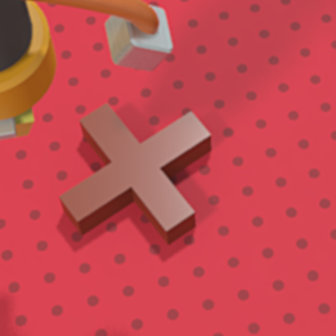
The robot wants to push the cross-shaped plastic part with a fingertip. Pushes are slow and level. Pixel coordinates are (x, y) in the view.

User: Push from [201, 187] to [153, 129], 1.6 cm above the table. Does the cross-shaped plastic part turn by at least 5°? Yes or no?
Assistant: Yes
